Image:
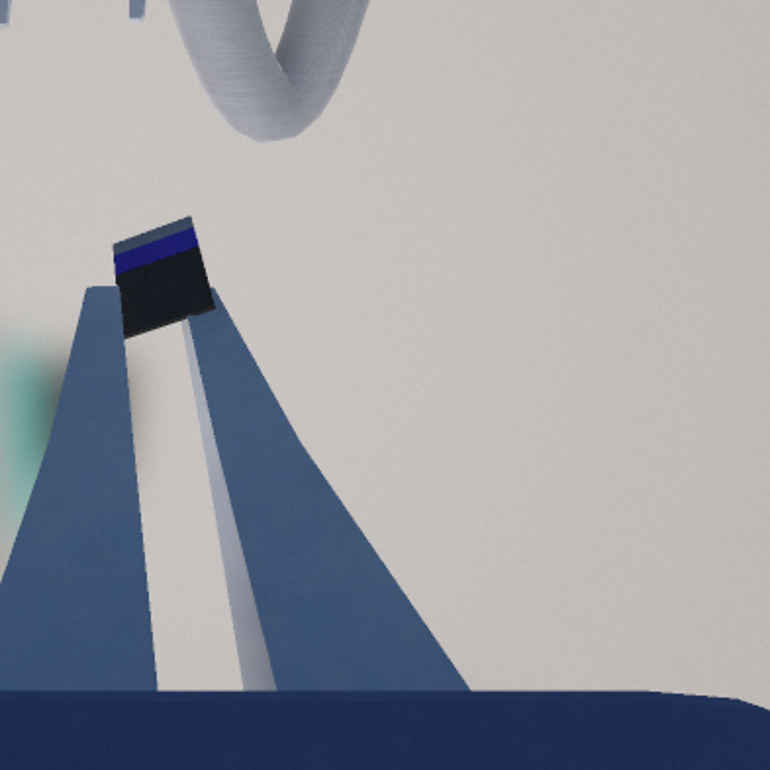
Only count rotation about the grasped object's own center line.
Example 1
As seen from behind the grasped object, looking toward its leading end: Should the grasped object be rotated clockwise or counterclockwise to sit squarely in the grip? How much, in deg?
23.2 degrees clockwise

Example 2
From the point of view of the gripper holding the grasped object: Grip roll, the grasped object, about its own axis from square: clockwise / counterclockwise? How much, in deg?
23.2 degrees counterclockwise

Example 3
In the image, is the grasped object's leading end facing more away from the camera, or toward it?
away

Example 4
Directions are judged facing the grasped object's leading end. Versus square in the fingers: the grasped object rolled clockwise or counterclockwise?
clockwise
